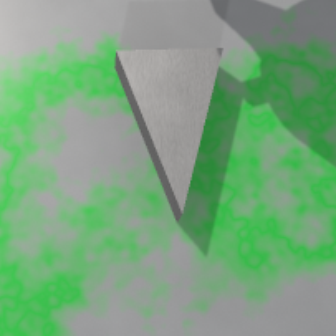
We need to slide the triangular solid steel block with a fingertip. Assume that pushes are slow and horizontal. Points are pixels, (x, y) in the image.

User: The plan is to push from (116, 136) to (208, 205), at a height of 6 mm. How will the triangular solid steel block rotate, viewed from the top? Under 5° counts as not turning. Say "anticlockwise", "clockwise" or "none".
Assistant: anticlockwise
